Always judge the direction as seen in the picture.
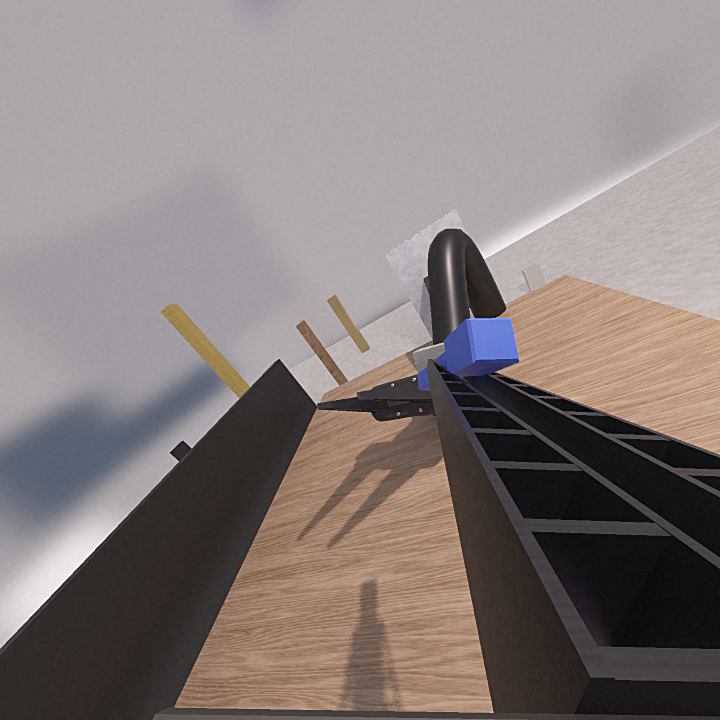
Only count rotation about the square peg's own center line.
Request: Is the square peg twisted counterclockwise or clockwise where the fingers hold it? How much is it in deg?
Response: 4° counterclockwise
